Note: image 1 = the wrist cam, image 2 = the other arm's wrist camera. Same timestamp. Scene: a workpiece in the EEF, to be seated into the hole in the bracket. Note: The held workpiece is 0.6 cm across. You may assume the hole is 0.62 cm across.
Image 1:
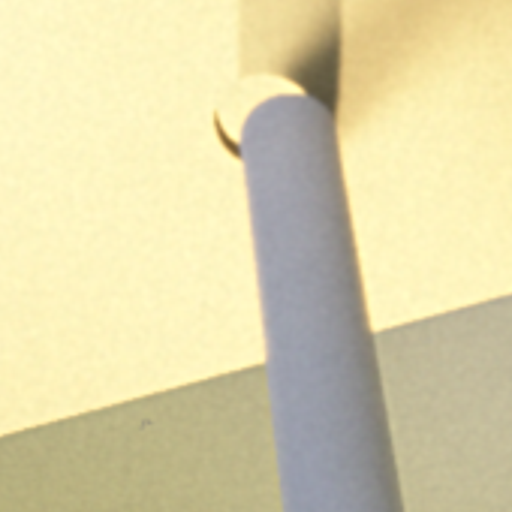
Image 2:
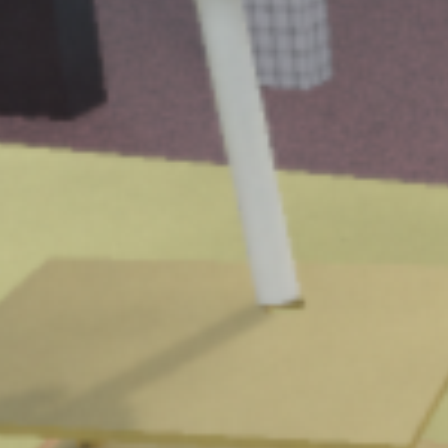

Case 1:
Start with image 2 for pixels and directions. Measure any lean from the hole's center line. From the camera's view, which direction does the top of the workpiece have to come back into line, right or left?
Right
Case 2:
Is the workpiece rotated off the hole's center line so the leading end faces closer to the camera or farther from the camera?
closer
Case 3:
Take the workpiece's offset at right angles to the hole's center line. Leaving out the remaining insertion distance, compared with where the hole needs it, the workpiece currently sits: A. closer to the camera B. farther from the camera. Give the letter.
B
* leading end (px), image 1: (288, 138)
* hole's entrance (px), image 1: (264, 122)
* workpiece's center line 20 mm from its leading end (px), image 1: (318, 342)
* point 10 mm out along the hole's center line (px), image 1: (255, 216)
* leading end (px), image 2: (278, 298)
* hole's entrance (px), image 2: (283, 304)
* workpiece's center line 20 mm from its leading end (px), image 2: (250, 160)
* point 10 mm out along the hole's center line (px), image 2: (276, 237)
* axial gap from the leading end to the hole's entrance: 1 mm
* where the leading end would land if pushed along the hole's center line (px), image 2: (278, 301)
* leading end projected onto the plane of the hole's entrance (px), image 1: (288, 133)
